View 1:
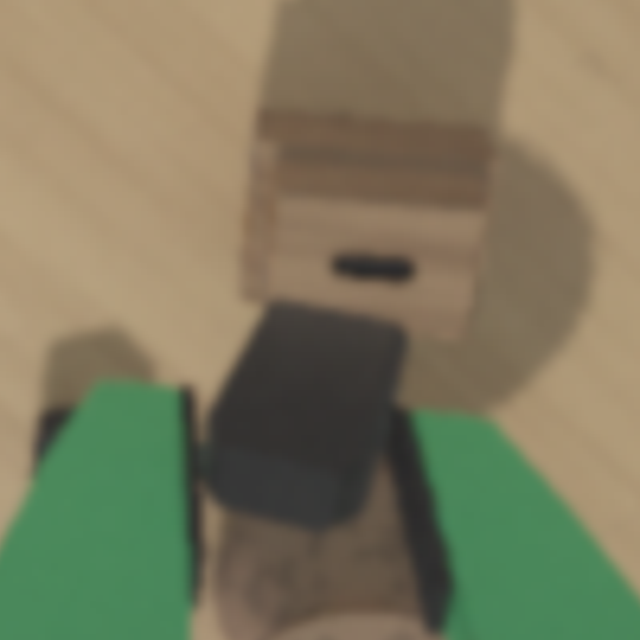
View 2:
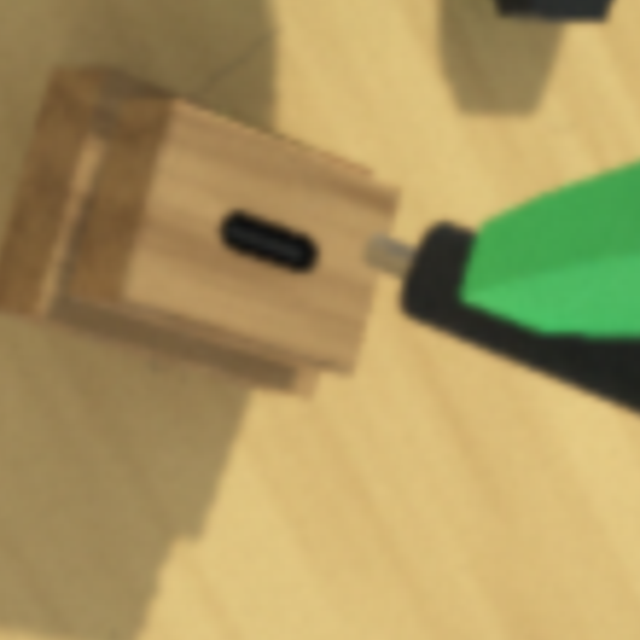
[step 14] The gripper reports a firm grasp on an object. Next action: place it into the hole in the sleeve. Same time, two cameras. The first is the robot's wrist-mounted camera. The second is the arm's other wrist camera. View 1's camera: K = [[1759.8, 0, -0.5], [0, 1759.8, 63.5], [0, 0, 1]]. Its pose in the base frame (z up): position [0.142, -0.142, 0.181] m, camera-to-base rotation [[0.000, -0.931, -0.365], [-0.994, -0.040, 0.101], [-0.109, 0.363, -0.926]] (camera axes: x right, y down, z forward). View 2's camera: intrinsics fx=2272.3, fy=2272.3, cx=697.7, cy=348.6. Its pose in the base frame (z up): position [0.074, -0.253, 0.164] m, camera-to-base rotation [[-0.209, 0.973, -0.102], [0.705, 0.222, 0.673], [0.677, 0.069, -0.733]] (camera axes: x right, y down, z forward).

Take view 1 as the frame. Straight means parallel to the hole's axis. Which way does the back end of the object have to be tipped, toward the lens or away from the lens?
Away from the lens

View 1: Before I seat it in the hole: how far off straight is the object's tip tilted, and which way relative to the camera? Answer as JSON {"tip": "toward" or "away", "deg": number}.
{"tip": "away", "deg": 13}

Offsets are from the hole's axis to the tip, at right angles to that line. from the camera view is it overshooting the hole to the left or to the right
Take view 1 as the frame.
to the left

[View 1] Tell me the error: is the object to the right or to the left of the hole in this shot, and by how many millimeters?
To the left, 3.9 millimeters

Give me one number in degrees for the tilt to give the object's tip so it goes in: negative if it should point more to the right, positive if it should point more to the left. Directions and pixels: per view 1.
+9°

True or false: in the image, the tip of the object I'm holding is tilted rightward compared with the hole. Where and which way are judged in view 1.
True

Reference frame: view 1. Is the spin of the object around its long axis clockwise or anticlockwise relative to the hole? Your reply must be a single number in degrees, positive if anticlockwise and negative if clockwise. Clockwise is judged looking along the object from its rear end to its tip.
-2

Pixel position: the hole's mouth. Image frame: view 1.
(373, 268)

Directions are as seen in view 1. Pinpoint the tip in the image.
(342, 321)

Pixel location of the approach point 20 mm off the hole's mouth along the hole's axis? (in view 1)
(392, 369)

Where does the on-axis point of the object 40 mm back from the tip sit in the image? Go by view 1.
(276, 482)

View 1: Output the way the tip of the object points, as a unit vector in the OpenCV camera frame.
[0.31, -0.17, 0.94]

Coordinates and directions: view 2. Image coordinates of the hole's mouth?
(270, 242)

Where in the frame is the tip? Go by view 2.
(399, 261)

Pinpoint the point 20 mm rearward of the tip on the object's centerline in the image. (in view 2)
(601, 341)

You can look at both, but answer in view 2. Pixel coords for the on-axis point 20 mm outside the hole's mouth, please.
(427, 252)

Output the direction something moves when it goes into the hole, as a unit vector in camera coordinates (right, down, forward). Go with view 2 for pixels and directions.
[-0.68, -0.07, 0.73]

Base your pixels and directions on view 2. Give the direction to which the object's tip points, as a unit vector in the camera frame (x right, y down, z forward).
[-0.76, -0.29, 0.59]

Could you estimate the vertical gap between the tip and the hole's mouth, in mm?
11.3 mm

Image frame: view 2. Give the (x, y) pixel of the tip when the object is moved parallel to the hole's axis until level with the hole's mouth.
(313, 255)

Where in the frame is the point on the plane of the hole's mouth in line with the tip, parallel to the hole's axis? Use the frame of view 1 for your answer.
(334, 266)

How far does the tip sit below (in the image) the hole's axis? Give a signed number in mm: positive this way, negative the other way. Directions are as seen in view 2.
0.7

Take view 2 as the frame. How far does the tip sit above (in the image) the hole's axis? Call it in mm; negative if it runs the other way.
-0.7

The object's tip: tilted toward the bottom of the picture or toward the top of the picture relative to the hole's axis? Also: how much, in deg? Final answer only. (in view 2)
up, 13°

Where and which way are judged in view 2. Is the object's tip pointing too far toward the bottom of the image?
No
